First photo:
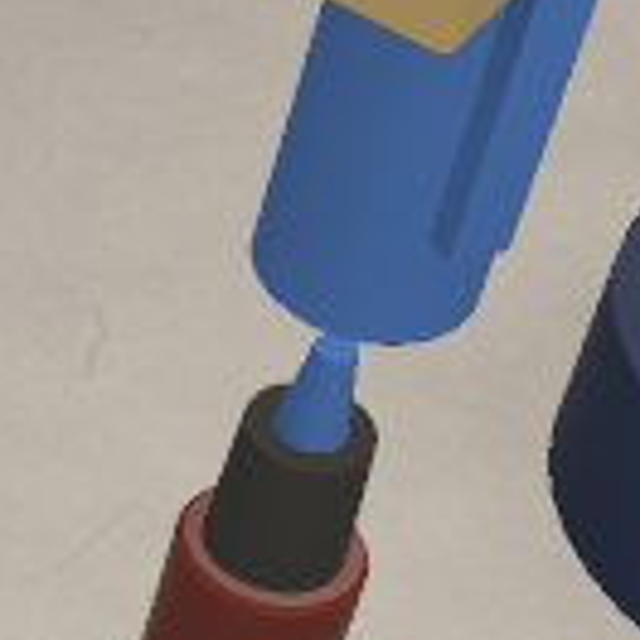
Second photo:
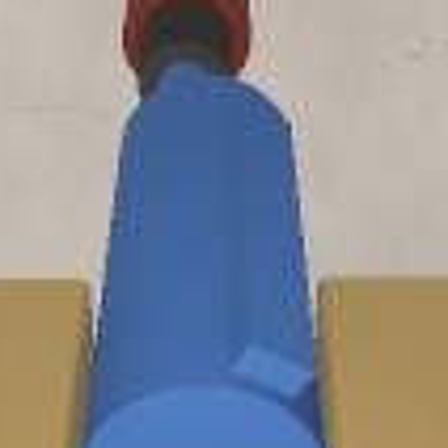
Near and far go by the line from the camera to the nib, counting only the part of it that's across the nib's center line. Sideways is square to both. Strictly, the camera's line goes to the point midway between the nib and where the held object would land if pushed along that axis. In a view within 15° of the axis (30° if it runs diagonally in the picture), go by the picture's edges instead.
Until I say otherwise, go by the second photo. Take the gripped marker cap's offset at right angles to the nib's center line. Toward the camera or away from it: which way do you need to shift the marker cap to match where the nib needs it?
Away
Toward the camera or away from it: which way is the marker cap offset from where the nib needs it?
Toward
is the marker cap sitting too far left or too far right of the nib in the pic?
too far right
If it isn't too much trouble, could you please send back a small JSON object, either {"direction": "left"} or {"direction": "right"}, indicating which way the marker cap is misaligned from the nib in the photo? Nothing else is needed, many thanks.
{"direction": "right"}
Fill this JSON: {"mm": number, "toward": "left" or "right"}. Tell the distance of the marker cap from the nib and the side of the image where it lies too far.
{"mm": 2.5, "toward": "right"}
